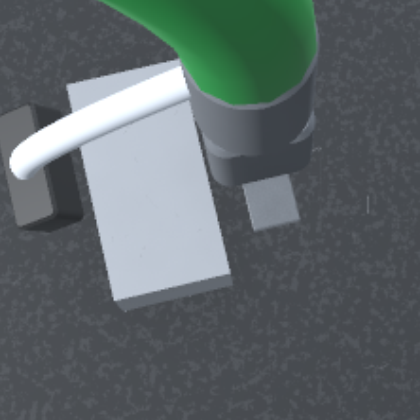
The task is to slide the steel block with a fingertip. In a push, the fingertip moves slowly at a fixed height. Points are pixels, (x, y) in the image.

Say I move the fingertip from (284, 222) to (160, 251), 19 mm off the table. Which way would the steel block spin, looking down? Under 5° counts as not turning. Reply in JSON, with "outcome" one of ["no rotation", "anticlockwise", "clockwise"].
{"outcome": "clockwise"}
